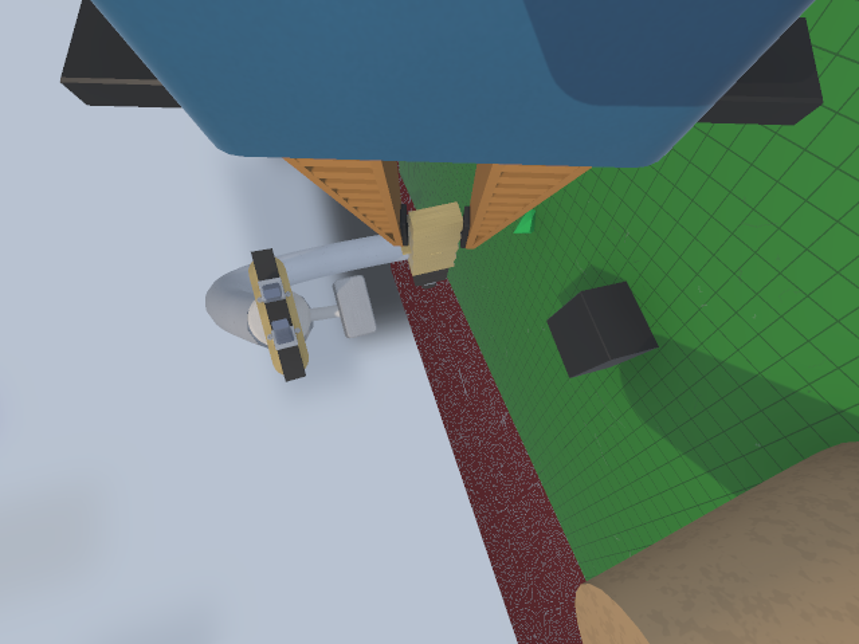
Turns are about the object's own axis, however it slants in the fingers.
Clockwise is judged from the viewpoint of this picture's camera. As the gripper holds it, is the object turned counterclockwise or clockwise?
Counterclockwise
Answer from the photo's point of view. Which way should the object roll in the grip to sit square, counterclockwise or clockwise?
Clockwise
